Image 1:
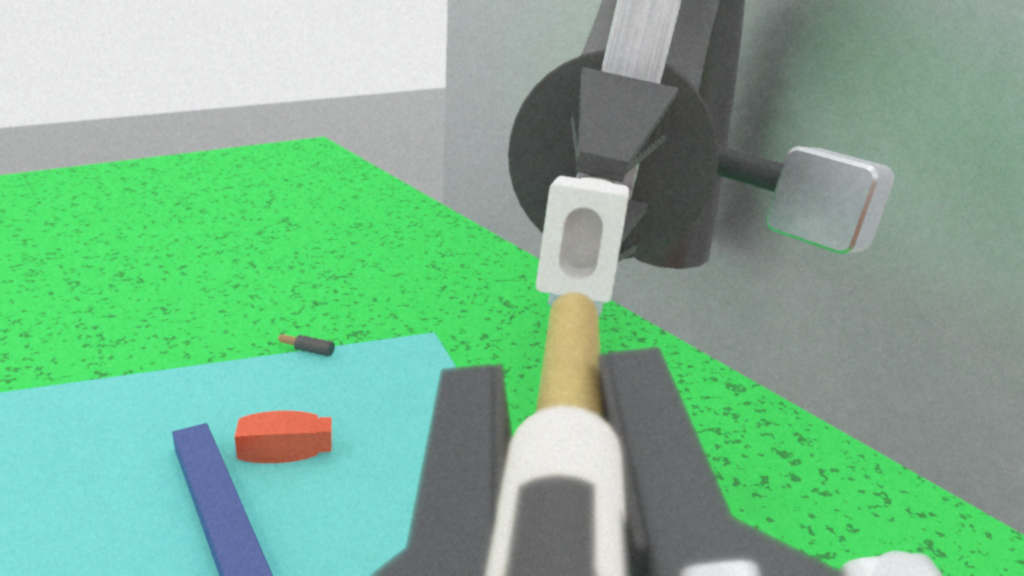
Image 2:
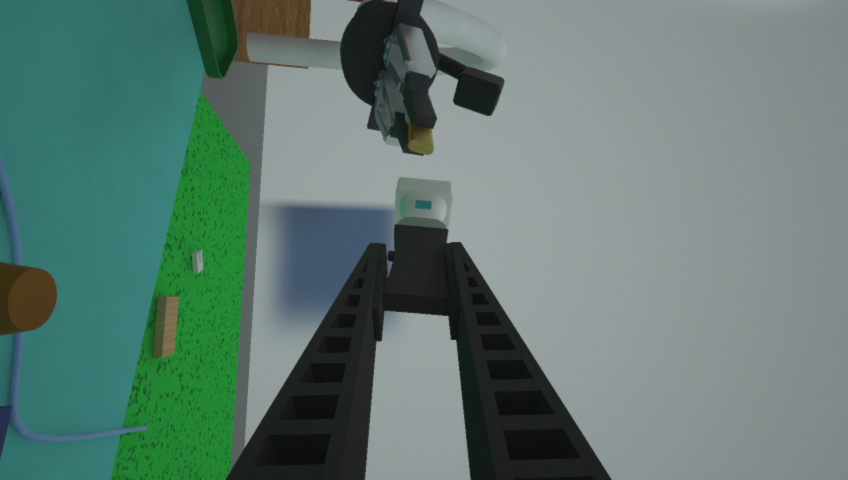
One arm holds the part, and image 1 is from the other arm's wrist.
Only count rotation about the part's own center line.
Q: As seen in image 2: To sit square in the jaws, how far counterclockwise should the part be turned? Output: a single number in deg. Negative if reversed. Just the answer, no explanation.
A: 5
